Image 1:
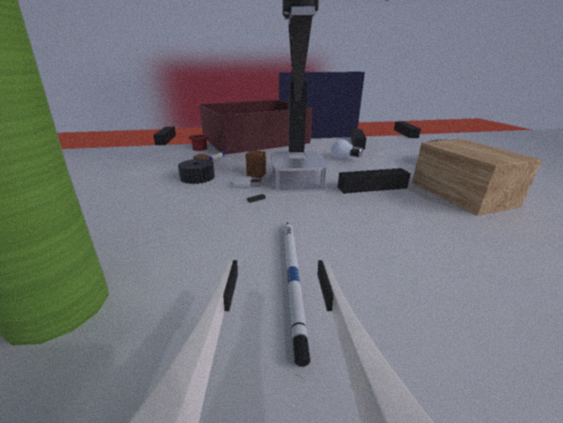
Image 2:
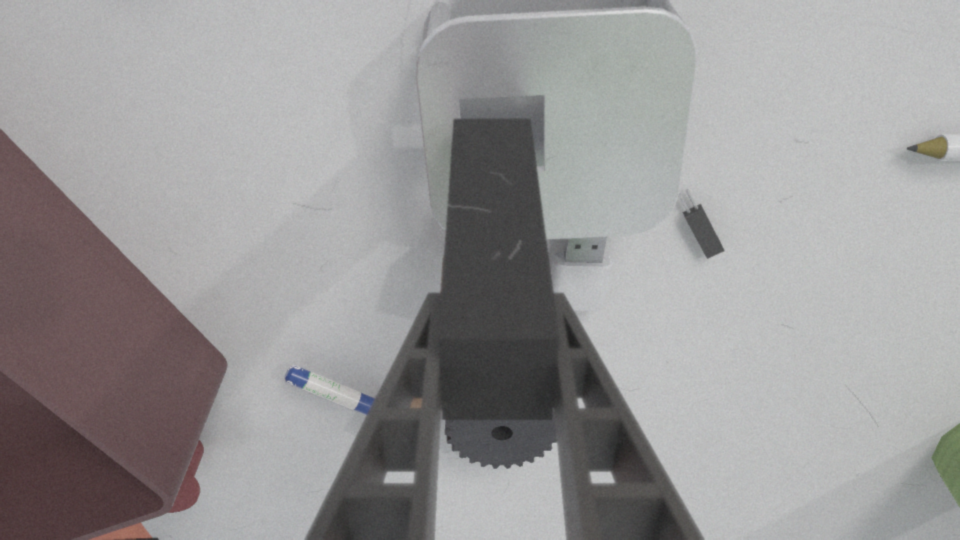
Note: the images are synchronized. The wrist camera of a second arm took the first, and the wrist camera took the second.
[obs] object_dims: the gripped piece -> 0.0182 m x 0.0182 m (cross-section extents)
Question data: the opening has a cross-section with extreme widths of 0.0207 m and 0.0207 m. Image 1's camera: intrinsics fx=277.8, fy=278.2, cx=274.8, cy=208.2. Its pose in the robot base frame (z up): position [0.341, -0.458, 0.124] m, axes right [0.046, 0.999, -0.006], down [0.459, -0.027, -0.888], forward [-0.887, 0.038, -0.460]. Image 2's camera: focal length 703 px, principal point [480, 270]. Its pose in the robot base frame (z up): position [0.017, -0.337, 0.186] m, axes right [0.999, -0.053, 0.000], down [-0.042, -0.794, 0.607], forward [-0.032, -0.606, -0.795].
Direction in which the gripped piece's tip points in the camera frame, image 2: [0.00, -0.61, 0.80]
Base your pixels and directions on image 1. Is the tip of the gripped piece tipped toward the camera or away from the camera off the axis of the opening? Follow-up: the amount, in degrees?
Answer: 0°
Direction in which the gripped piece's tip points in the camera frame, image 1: [0.01, 0.89, 0.46]
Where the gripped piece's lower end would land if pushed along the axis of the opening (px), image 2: [491, 142]
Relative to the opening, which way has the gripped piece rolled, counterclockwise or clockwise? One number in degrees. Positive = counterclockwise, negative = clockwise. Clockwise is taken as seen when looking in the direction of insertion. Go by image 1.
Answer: -3
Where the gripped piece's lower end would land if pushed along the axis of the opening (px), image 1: [296, 154]
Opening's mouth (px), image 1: [297, 155]
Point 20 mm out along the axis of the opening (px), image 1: [298, 138]
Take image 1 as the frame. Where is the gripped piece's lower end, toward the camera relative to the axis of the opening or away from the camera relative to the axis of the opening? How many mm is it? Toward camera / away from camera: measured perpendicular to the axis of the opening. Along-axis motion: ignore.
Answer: Away, 2.7 mm
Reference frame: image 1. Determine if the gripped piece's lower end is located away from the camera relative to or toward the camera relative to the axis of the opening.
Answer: Away
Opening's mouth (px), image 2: [503, 136]
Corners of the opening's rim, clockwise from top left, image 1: [288, 153], [304, 153], [307, 158], [289, 158]
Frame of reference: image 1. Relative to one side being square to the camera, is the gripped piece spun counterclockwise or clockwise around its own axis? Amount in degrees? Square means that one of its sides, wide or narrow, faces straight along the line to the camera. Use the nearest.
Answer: Unclear from this view: somewhere between 0° and 31° counterclockwise. I'd look again from closer, or from another side.
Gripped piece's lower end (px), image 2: [491, 153]
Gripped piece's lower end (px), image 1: [296, 150]
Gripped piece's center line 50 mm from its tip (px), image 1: [297, 106]
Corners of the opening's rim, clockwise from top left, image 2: [458, 99], [545, 94], [544, 171], [464, 174]
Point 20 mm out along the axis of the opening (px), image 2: [505, 176]
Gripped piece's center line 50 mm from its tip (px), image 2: [495, 280]
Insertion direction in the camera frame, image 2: [0.00, -0.61, 0.80]
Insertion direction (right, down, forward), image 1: [0.01, 0.89, 0.46]
